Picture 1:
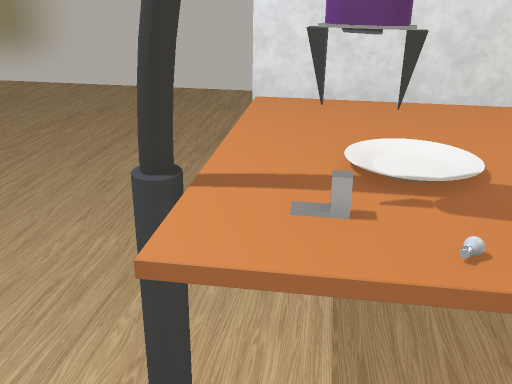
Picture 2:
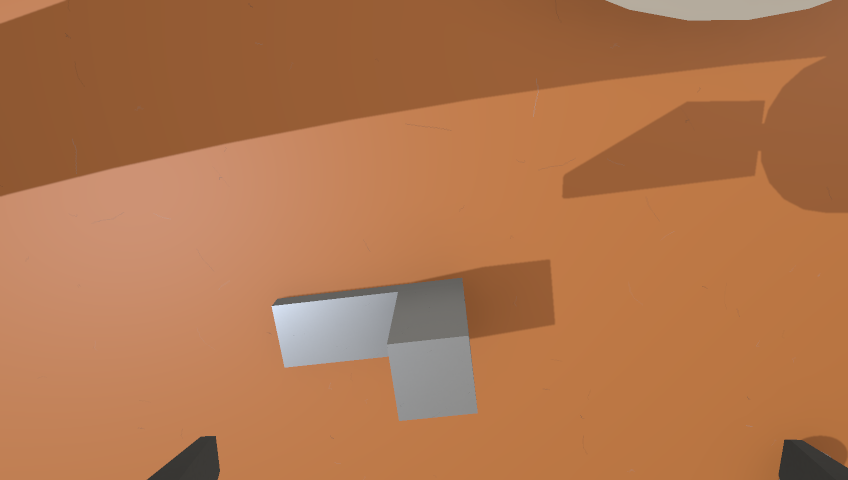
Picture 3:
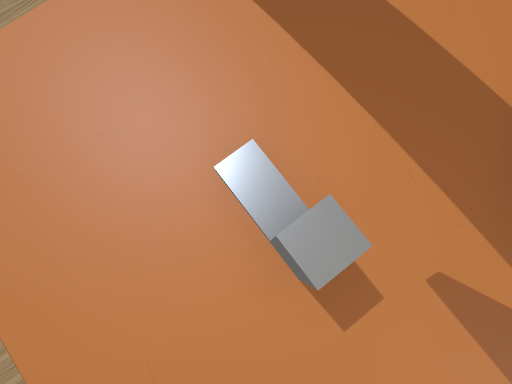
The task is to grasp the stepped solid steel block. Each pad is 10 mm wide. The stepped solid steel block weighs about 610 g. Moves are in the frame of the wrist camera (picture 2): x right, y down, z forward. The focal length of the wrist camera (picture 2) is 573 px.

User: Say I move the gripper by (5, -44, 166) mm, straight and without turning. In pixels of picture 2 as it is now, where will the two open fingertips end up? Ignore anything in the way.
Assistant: (351, 235) and (575, 233)

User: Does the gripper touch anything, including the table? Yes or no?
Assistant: Yes
